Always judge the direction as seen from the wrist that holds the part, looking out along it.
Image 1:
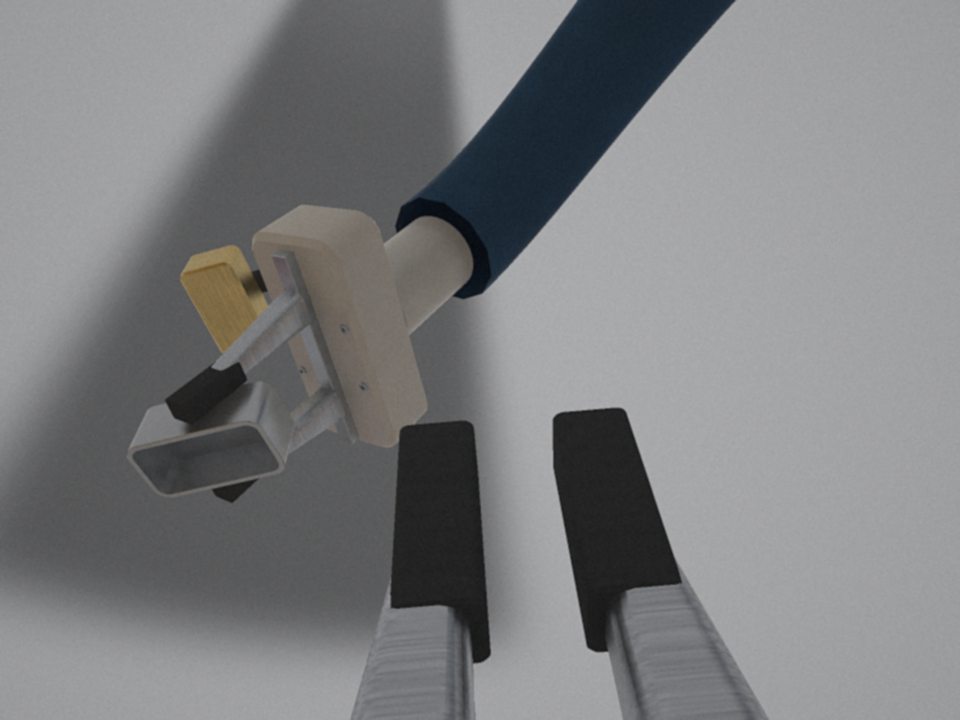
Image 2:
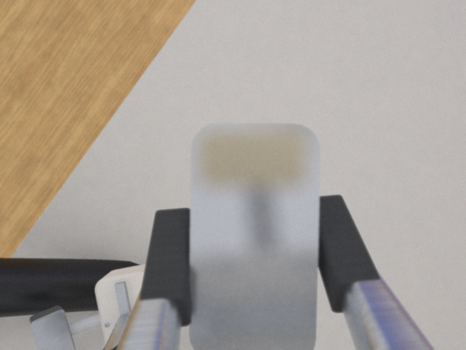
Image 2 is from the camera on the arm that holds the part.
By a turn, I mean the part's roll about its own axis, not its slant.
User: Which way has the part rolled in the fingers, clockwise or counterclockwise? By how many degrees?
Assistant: Clockwise, 6°
